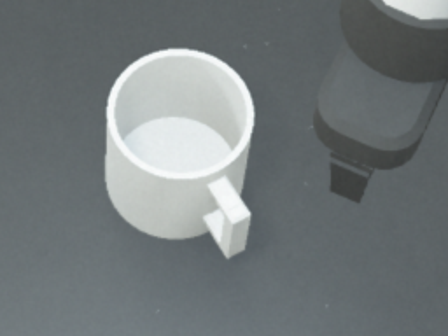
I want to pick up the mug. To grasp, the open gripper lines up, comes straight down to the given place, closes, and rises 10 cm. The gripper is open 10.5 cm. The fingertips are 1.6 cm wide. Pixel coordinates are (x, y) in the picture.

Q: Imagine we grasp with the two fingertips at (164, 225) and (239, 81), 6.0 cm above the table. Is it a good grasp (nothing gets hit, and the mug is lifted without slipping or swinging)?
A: Yes.
